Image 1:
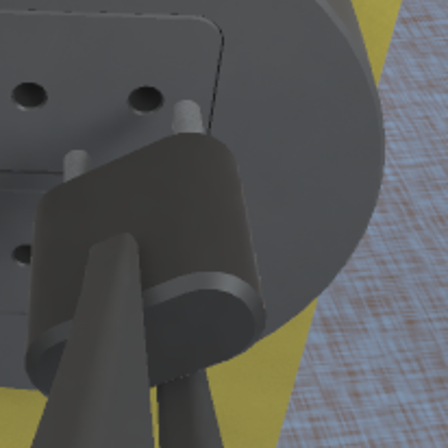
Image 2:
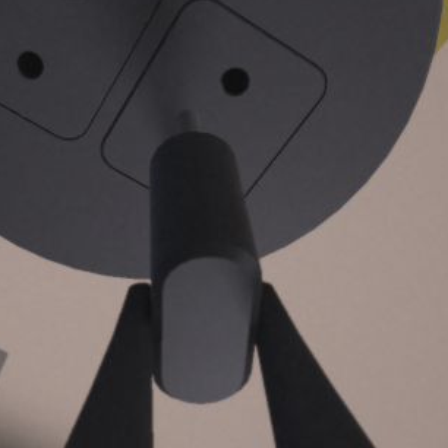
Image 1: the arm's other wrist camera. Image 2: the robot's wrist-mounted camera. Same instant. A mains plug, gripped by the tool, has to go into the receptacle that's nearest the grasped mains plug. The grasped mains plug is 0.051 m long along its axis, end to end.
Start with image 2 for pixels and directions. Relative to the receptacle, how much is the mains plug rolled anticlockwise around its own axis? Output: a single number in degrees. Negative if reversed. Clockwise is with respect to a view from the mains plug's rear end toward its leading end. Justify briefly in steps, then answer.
Across its leading end, its midline runs from (175, 162) to (196, 162)
Matched to the receptacle, that would run from (177, 158) to (195, 167)
So it's rolled about 31° anticlockwise
Answer: 31

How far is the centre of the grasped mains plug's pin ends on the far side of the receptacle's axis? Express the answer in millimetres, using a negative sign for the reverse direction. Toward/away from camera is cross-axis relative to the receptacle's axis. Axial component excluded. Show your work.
Image 2: leading end at (186, 162), receptacle at (208, 120)
Image 1: leading end at (130, 135), receptacle at (87, 99)
Let g be the gap along the axis, d the offset away from image 2's camera, and s the offset to the right in image 2
s ≈ -3.6 mm
In image 2 it looks 8.5 mm out along the axis: 0.37 g + 0.93 d + 0.03 s = 8.5
In image 1 it looks 5.6 mm out along the axis: 0.6 g - 0.35 d - 0.72 s = 5.6
Solving: g = 8.5 mm, d = 5.9 mm
Answer: 5.9
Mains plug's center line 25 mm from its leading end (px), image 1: (136, 228)
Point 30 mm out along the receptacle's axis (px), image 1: (84, 224)
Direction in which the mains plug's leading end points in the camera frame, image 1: [0.06, -0.62, 0.78]
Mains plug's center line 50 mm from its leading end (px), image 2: (204, 334)
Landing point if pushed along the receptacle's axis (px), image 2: (188, 145)
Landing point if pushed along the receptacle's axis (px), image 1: (130, 102)
